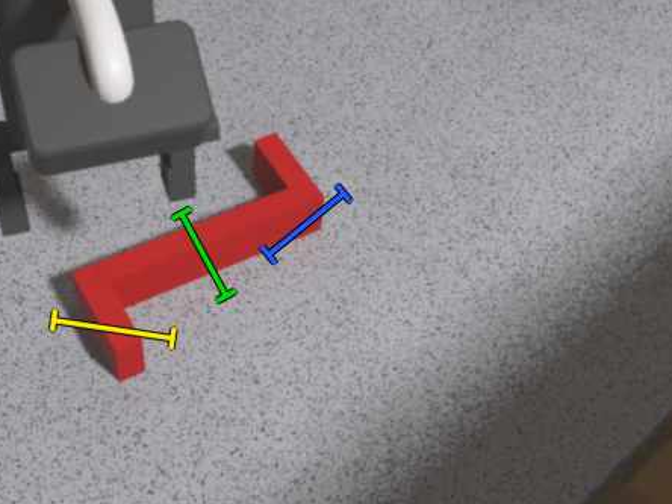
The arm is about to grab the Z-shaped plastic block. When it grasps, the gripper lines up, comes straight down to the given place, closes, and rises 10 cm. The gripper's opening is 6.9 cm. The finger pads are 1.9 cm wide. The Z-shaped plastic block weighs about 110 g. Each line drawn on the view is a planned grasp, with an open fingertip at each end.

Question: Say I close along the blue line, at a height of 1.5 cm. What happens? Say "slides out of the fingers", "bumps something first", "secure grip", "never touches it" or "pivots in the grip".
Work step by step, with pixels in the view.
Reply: Open fingertips: (268, 254) and (343, 193)
Way in: clear.
The fingers overlap it by 1.6 cm from their tips.
They meet a corner or a slope.
That's too steep for friction to hold.
Answer: slides out of the fingers
